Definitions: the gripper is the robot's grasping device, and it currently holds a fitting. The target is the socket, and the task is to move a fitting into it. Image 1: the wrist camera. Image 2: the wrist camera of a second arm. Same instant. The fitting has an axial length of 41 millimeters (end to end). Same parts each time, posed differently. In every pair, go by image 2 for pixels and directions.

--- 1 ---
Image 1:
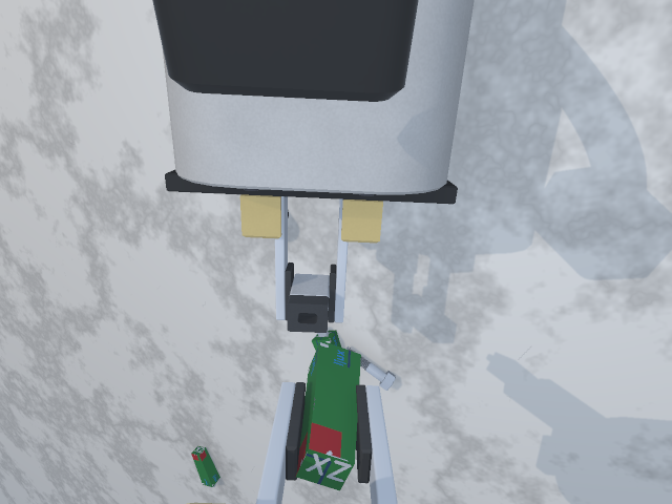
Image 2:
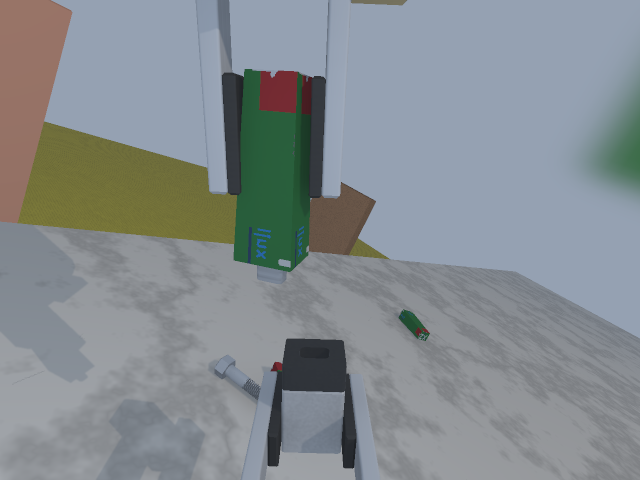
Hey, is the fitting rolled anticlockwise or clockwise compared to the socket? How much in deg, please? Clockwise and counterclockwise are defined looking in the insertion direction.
18 deg clockwise
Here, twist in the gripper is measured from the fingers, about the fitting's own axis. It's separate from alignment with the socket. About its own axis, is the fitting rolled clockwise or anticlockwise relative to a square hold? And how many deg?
18 deg clockwise
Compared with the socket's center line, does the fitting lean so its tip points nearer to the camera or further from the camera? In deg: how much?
2 deg further

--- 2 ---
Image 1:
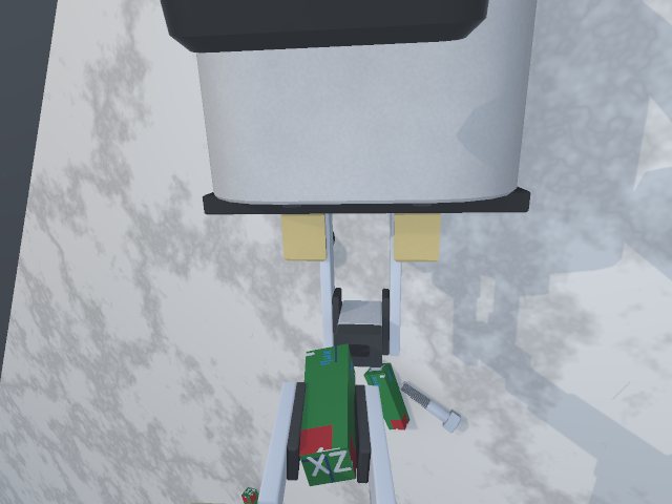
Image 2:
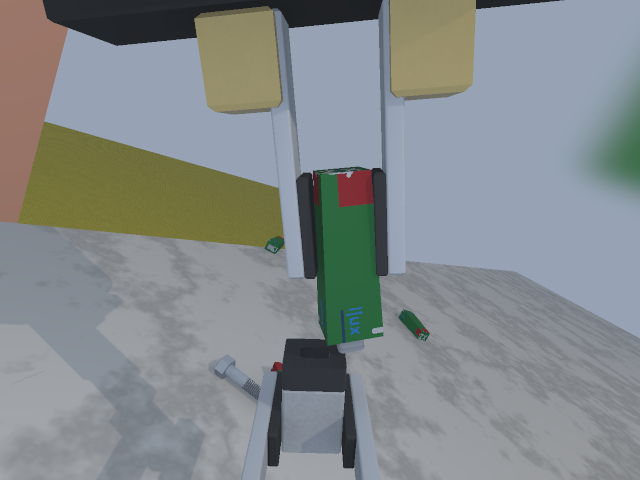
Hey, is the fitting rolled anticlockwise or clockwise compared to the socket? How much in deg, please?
11 deg anticlockwise
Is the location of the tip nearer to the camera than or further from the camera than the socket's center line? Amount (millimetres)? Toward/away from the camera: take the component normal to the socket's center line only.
1.0 mm further
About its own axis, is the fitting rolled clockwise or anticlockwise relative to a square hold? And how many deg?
15 deg anticlockwise
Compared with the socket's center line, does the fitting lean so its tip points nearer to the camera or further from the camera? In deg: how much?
0 deg
